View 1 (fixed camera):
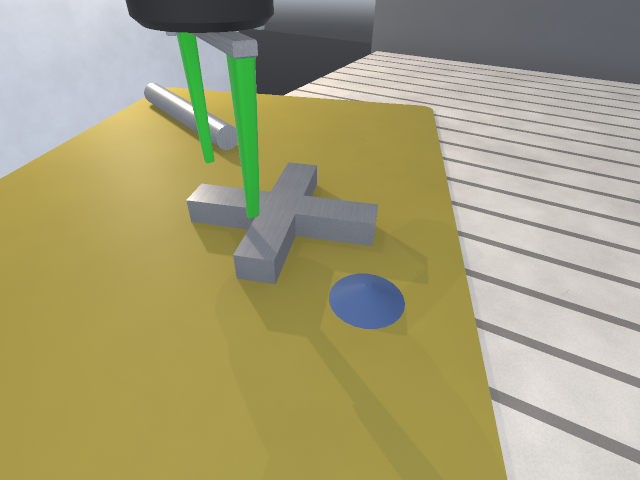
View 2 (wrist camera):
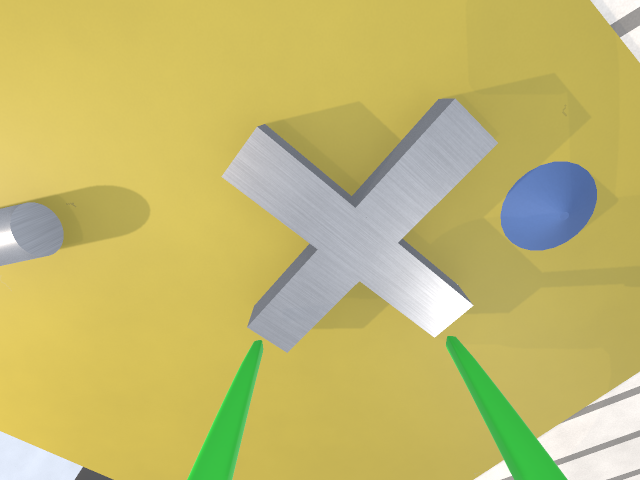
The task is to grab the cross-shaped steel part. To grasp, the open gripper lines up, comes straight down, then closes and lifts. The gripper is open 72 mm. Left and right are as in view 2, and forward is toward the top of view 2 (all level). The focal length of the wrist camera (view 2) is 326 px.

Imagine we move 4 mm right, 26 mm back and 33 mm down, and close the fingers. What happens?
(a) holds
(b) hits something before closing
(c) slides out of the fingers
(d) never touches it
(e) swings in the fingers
d

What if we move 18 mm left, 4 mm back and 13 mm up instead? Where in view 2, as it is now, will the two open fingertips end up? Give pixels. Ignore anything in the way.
[207, 378] and [407, 374]

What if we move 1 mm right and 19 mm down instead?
[272, 316] and [433, 312]

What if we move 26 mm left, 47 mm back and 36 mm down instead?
[232, 367] and [363, 365]
